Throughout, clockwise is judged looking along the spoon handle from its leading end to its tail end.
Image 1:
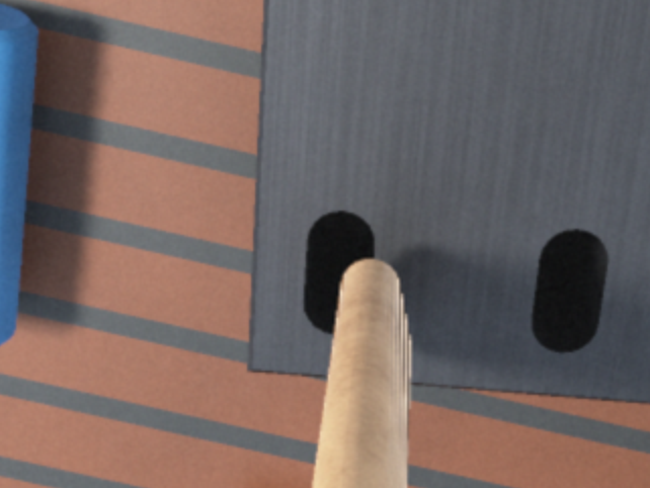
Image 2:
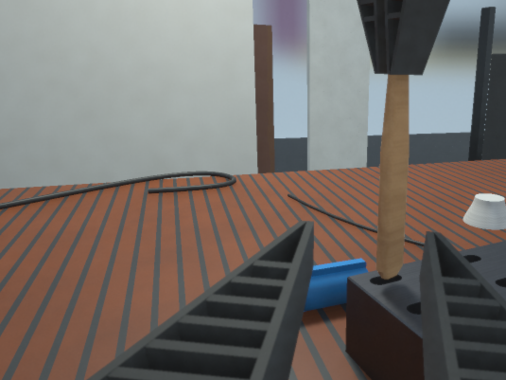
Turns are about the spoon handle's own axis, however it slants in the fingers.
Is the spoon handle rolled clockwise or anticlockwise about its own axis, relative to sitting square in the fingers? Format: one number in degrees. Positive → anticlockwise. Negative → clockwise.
-16
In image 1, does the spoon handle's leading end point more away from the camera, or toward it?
Away
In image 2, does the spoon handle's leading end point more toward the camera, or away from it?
Away
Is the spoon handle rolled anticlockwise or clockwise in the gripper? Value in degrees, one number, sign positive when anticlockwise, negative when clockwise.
-16
